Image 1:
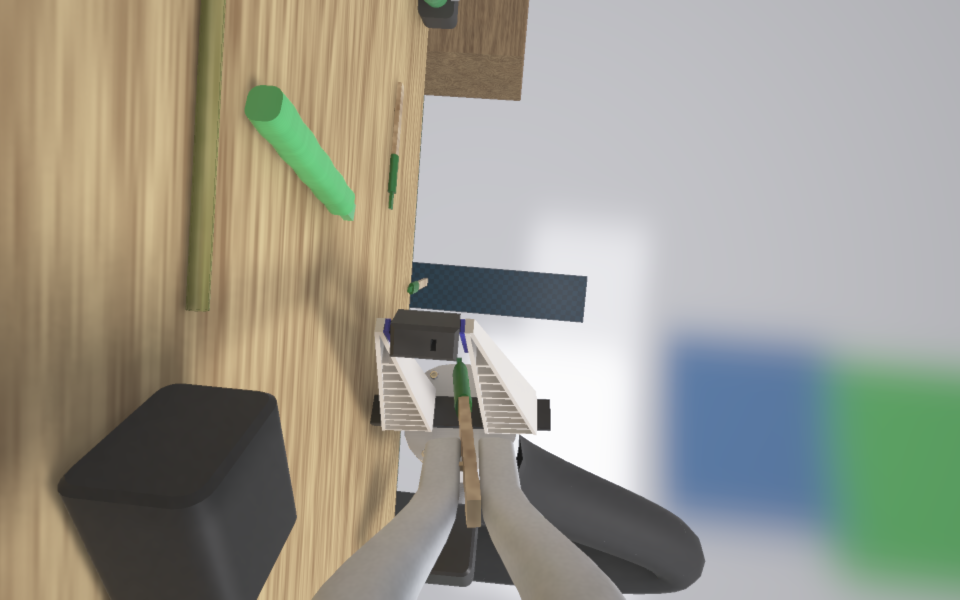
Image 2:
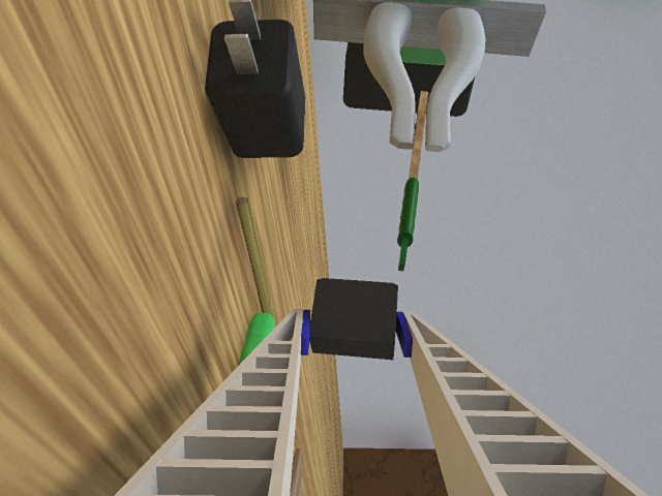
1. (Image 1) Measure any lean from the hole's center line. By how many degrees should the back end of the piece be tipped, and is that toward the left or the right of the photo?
4°, toward the left.
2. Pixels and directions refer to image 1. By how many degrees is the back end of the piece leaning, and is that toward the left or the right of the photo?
4°, toward the right.
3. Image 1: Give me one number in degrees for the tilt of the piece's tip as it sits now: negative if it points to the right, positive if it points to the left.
+4°
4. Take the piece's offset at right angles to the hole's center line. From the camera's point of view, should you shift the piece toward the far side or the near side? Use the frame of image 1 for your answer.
The near side
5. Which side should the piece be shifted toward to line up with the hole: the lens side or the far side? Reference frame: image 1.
the lens side
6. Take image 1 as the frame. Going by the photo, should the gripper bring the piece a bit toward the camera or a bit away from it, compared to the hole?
A bit toward the camera, 2.7 mm.
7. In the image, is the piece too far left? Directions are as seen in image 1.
No
